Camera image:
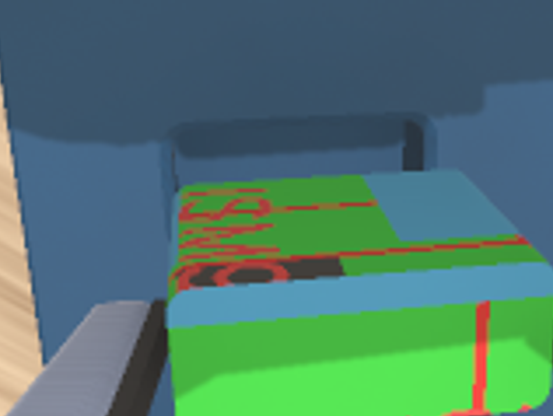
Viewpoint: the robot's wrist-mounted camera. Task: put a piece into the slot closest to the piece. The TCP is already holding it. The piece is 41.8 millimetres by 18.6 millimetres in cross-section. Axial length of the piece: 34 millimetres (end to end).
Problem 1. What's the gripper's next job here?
It's lined up and straight, so guide it straight in.
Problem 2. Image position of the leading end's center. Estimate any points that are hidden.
(326, 238)
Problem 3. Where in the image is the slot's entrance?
(303, 184)
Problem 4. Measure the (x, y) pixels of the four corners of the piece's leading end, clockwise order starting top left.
(171, 185), (470, 167), (465, 286), (182, 309)
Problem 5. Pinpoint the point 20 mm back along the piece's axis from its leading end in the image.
(348, 297)
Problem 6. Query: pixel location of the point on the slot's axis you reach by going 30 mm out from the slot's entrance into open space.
(331, 251)
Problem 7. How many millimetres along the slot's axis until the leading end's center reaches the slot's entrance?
25 mm
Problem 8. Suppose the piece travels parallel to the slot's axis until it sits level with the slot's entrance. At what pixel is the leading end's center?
(303, 183)
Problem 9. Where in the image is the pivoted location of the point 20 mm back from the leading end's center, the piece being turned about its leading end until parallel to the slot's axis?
(351, 298)
